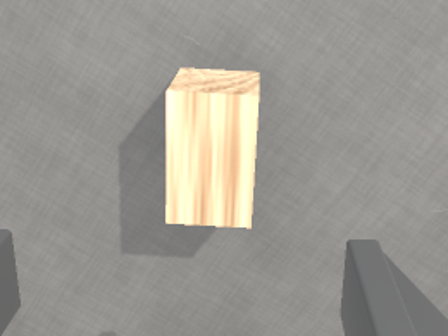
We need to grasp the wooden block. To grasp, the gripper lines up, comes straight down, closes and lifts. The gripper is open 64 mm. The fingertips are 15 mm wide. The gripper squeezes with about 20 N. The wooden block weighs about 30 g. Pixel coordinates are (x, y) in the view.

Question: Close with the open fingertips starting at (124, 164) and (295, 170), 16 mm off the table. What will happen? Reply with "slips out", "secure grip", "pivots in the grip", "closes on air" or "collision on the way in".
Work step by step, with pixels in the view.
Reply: Way in: clear.
The fingers overlap it by 20 mm from their tips.
Width at the pads: 29 mm
Once gripped, the pads press on it head-on.
Weight: about 30 g
Center of mass: (214, 144), 10 mm horizontally from the middle of where it's gripped
The pads can hold that.
Answer: secure grip
